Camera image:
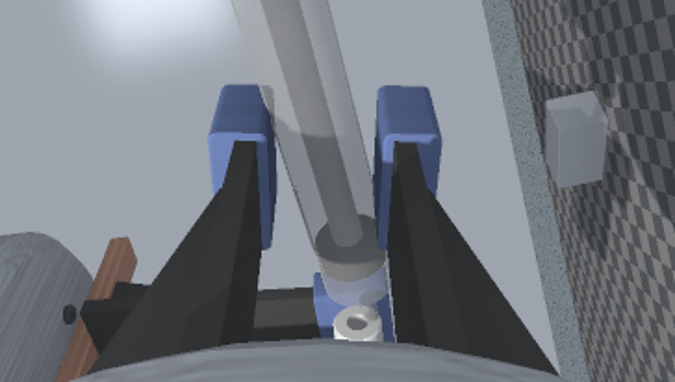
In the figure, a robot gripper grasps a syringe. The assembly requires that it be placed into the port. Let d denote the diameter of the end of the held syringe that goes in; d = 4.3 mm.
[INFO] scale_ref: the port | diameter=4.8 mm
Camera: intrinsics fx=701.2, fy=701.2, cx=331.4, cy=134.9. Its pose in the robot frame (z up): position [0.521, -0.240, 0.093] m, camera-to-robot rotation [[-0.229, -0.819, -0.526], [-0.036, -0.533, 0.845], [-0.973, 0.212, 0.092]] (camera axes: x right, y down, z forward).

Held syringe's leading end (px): [371, 316]
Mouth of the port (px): [357, 322]
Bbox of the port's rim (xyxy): [346, 314, 368, 330]
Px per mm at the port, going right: 4.5
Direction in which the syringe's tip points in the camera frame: [0.22, 0.81, 0.54]
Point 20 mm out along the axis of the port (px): [351, 254]
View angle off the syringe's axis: 43°
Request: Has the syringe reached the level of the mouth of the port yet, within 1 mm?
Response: Yes
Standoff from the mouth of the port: 0.4 mm
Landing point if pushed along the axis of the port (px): [371, 317]
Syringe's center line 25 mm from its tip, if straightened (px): [365, 230]
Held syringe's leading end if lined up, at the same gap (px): [357, 320]
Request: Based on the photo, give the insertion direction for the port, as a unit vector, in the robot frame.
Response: [-0.99, 0.00, 0.15]
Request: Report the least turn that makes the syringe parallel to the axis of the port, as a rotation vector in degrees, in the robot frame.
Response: [0, 9, 1]
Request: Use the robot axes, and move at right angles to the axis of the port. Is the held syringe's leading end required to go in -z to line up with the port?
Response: No
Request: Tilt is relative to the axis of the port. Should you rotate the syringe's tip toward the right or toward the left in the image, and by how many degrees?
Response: Toward the left, 9°
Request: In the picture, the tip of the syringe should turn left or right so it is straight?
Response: left
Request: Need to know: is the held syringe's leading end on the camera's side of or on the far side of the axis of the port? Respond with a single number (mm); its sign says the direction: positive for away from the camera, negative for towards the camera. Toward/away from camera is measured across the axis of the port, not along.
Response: +0.9
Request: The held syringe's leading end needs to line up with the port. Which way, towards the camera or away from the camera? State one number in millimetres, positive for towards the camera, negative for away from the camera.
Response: +0.9
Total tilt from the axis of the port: 9°
